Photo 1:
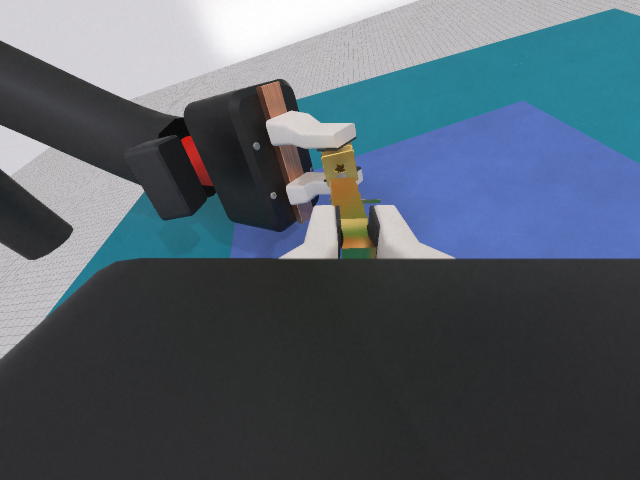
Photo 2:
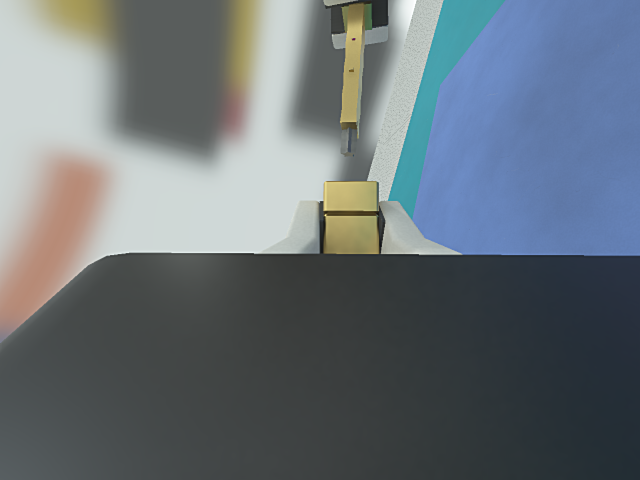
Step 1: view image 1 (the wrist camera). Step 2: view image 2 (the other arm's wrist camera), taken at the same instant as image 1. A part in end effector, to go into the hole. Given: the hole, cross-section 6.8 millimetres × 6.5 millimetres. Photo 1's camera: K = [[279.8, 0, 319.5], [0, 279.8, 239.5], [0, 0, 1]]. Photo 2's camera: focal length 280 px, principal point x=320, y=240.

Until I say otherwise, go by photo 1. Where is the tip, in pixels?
x=341, y=176
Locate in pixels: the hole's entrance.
x=340, y=169
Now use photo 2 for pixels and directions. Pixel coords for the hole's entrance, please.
x=348, y=187
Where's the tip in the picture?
x=348, y=154
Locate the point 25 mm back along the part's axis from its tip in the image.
x=352, y=86
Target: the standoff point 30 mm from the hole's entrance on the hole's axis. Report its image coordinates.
x=348, y=103
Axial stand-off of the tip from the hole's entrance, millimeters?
12 mm
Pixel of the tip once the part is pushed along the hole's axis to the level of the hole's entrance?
x=348, y=187
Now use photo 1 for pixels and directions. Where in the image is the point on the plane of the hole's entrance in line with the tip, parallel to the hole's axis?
x=339, y=168
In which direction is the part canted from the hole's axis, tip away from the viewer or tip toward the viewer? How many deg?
3.7° toward
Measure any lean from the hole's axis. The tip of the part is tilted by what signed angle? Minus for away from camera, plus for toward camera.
+3.7°
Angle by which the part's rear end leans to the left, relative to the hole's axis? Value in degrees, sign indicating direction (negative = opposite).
-1.4
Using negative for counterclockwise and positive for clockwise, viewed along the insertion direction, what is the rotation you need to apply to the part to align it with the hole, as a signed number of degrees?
-11.7°
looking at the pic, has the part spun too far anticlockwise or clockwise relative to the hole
clockwise
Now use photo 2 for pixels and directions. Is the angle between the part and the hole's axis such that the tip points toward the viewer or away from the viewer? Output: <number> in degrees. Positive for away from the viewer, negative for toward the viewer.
-1.6
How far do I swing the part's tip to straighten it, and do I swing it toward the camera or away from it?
1.6°, away from the camera
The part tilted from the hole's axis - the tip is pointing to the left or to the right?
Left
